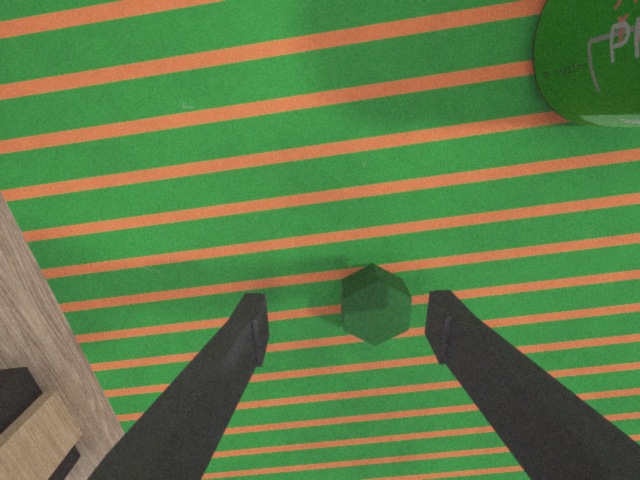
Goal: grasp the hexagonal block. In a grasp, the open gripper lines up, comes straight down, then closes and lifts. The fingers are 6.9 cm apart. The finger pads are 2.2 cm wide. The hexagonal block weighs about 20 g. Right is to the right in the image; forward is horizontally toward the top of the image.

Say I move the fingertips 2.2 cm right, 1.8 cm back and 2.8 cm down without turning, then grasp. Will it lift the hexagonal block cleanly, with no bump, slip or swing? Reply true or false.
true
